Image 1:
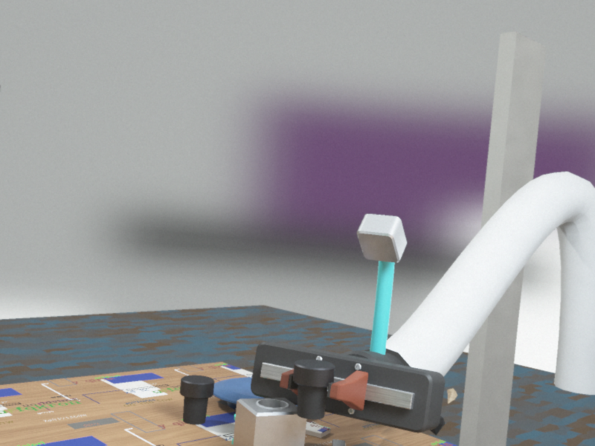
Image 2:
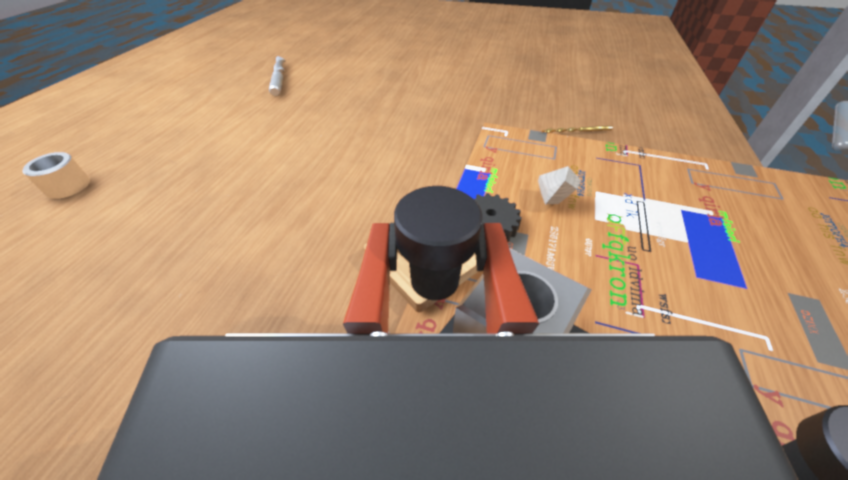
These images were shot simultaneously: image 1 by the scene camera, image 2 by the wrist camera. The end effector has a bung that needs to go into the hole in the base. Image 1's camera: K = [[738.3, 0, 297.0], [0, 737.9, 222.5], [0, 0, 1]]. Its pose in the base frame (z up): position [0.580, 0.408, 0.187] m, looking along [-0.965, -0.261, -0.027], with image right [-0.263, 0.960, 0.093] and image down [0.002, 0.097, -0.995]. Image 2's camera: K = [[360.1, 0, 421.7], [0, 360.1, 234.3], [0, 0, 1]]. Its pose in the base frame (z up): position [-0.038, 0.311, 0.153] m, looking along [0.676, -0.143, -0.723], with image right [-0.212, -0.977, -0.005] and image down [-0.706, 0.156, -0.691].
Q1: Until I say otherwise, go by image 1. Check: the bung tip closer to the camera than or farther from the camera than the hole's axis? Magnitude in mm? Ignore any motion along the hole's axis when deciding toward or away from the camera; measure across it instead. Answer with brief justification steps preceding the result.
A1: Image 1: lower end at [310, 415], hole at [272, 403]
Image 2: lower end at [434, 280], hole at [526, 295]
Let g be the gap along the axis, d the offset away from image 1's camera, and s the offset to the right in image 1
s ≈ 29.6 mm
In image 1 it looks -6.1 mm out along the axis: 0.96 g + 0.27 d - 0.01 s = -6.1
In image 2 it looks -36.3 mm across the axis (right is positive): 0.8 d - 0.6 s = -36.3
Solving: g = 0.5 mm, d = -23.2 mm
Final answer: Closer, 23.2 mm

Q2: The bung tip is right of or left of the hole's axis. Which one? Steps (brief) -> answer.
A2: Lower end at [310, 415], hole at [272, 403]
Gap along the axis ≈ 0.3 mm
Pushed straight in, it lands at [310, 415]
Its miss has a component of 39.0 px right
Scale that way ≈ 1.32 px/mm
Offset = 39.0 / 1.32 = 29.5 mm
Final answer: Right

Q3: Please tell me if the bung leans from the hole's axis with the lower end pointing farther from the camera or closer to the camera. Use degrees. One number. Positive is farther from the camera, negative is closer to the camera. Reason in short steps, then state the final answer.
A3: If it were straight, the bung would be seen about 74° from end-on
It's seen about 74° from end-on
Its back end leans 74 - 74 = 0°
Final answer: 0

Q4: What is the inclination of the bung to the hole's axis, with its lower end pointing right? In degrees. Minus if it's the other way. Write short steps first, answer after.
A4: Lower end at [310, 415]
30 mm back along its center line: [313, 375]
If it were straight, that would be at [314, 375]
The difference has a component of 0.6 px left
At about 1.35 px/mm, that's 0.6 / 1.35 = 0.4 mm
Its back end leans asin(0.4 / 30) = 1° that way, so its lower end points right
Final answer: 1
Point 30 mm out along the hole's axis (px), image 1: [276, 365]
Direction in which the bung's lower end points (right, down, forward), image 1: [-0.08, 1.00, 0.03]
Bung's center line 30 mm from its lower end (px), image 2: [437, 229]
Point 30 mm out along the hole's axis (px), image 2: [543, 245]
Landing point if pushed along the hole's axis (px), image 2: [434, 280]

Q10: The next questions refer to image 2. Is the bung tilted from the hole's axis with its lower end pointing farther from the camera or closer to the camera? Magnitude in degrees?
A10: Closer, 1°
